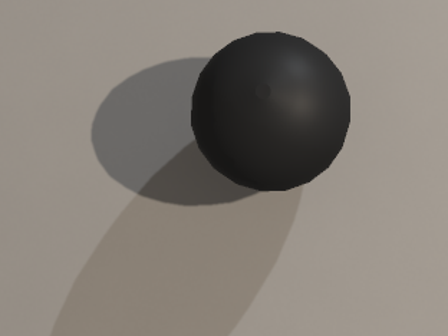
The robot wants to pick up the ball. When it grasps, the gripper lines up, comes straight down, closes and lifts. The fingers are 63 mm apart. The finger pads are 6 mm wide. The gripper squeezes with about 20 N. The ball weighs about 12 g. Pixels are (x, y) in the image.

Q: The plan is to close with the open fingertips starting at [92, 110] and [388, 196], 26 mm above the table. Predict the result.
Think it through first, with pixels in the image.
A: Way in: clear.
The fingers overlap it by 5 mm from their tips.
They meet a corner or a slope.
That's too steep for friction to hold.
Answer: It slips out as the fingers close.
